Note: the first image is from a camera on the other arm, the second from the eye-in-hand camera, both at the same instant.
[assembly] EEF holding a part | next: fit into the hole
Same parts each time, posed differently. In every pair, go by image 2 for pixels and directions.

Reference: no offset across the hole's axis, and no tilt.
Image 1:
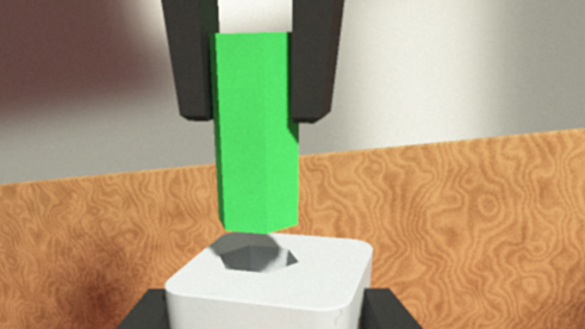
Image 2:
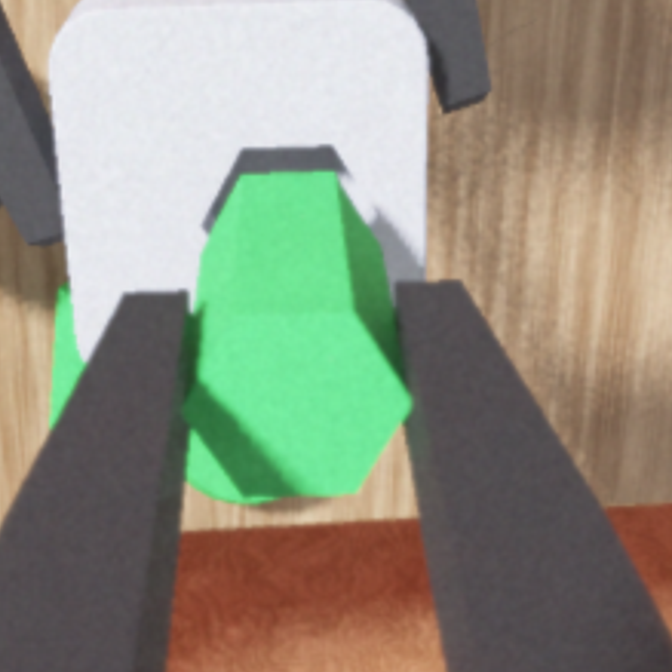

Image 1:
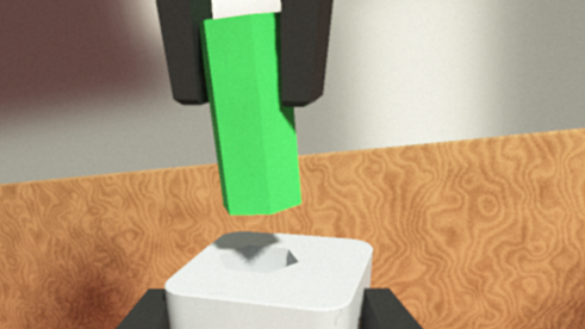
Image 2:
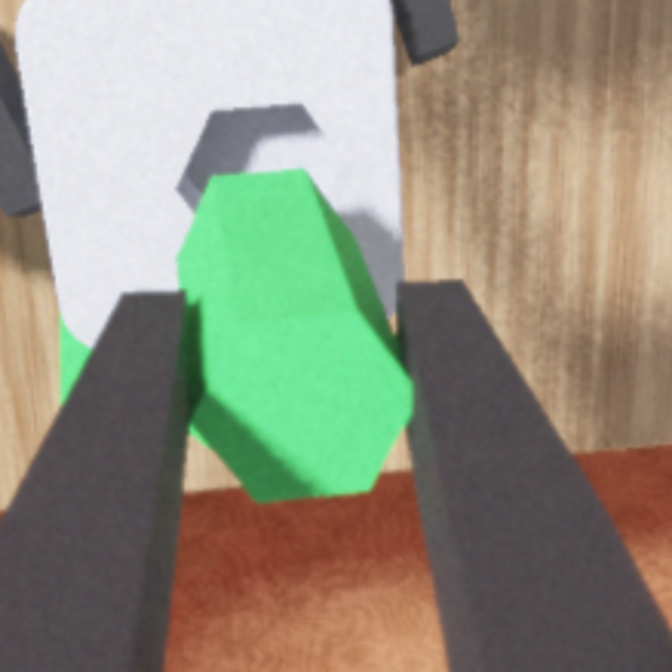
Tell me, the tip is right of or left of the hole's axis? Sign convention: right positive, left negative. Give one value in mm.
0.3
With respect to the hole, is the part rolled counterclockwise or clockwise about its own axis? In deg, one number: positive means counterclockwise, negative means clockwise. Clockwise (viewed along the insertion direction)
0.0
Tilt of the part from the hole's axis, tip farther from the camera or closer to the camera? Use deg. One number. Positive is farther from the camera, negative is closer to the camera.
1.1
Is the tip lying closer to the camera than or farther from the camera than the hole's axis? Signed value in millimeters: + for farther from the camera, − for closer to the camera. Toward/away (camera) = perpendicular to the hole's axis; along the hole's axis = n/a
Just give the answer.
4.0
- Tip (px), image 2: (265,247)
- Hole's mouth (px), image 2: (263,182)
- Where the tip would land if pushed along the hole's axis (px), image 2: (265,208)

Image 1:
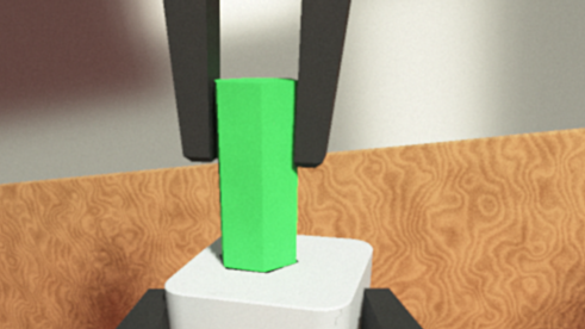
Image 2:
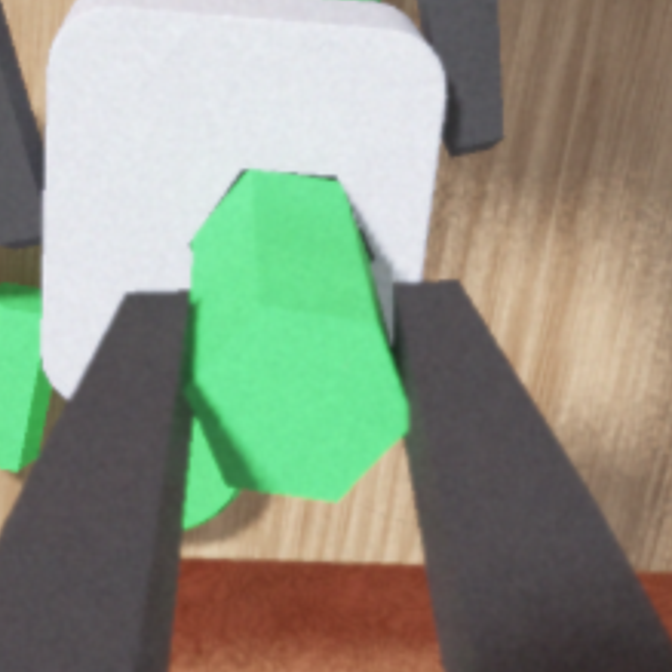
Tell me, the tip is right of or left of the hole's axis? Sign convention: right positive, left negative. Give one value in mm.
0.0
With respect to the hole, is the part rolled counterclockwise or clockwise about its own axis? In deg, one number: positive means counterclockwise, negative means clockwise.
-5.3
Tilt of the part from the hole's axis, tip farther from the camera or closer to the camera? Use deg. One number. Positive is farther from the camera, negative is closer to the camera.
-0.8
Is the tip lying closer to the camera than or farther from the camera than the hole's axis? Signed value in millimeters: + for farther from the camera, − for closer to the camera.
-0.3
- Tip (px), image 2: (282,250)
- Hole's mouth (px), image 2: (282,251)
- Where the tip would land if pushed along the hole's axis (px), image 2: (282,249)

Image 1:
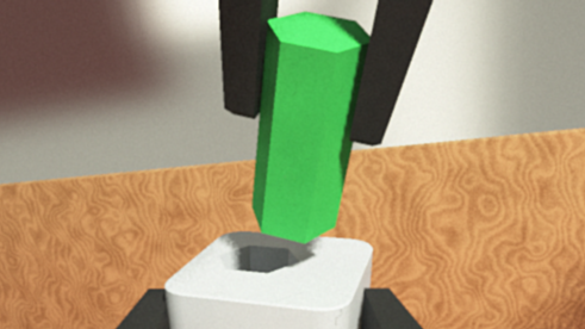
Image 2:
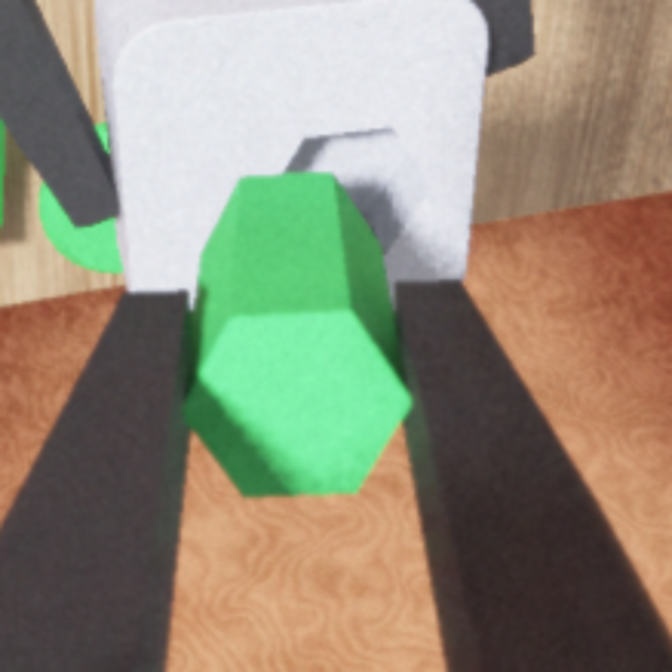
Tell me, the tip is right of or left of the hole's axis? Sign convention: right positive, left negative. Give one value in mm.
-9.8
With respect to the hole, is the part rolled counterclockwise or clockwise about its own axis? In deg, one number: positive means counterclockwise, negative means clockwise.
0.9
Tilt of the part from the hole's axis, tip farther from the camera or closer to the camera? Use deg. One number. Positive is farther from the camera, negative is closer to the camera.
19.3
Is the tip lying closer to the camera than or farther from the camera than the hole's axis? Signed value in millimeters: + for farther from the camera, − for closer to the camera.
-6.4
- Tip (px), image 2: (290,249)
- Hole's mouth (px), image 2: (346,198)
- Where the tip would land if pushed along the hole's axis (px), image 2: (268,190)

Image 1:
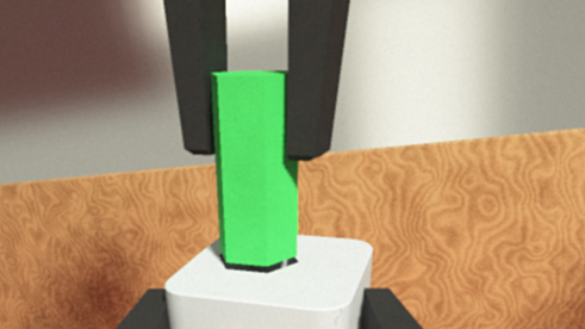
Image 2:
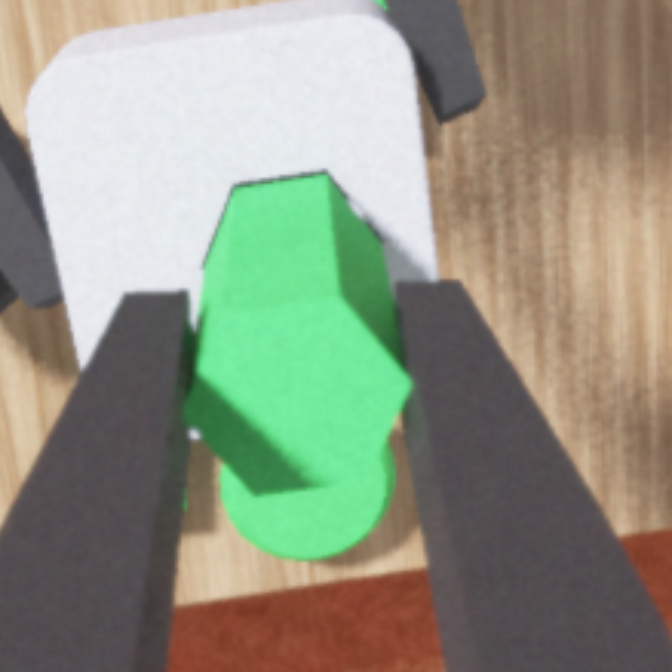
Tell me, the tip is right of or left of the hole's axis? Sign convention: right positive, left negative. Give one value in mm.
0.0
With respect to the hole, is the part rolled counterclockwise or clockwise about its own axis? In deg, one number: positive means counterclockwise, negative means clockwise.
0.0
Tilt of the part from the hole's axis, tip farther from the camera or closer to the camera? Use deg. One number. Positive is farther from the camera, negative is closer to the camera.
0.0
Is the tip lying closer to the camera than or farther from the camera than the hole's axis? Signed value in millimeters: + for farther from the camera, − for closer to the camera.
-0.1
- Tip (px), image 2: (292,257)
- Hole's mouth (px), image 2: (292,254)
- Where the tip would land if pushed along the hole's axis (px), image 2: (292,253)
